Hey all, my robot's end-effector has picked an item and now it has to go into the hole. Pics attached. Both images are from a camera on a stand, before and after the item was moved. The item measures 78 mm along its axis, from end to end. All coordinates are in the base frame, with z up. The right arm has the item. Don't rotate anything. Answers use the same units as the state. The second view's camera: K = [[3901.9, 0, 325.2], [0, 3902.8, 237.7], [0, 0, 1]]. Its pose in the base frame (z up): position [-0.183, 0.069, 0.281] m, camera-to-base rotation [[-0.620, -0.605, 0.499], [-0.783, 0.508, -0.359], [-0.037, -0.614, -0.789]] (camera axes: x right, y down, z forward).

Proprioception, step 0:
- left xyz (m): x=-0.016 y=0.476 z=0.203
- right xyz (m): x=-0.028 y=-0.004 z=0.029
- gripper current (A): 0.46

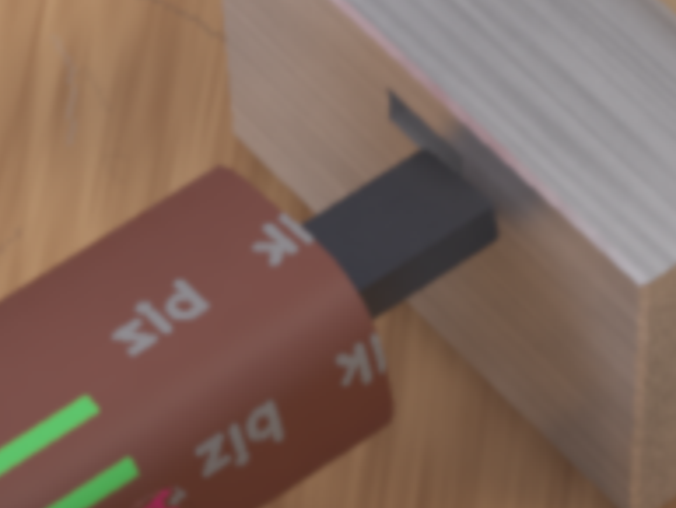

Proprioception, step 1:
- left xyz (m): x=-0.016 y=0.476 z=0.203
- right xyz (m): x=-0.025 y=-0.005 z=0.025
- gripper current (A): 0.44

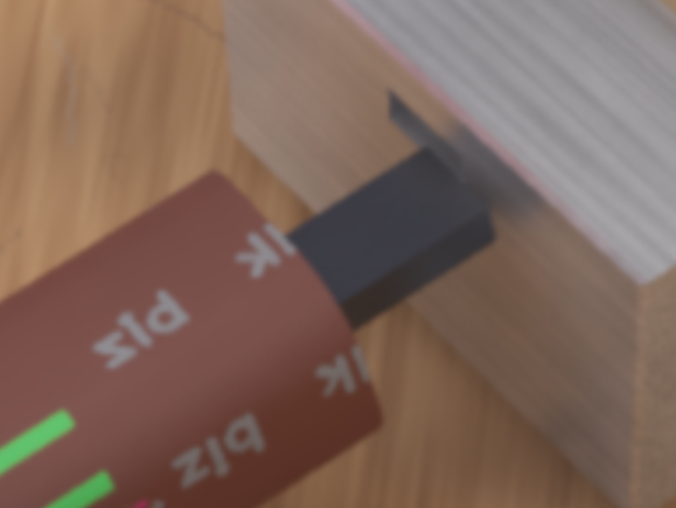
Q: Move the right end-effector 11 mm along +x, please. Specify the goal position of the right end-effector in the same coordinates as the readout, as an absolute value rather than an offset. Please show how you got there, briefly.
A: Now at x=-0.025 y=-0.005 z=0.025
Move by x=0.011 y=0.000 z=0.000
x: -0.025 + 0.011 = -0.014
y: -0.005 + 0.000 = -0.005
z: 0.025 + 0.000 = 0.025
So: x=-0.014 y=-0.005 z=0.025
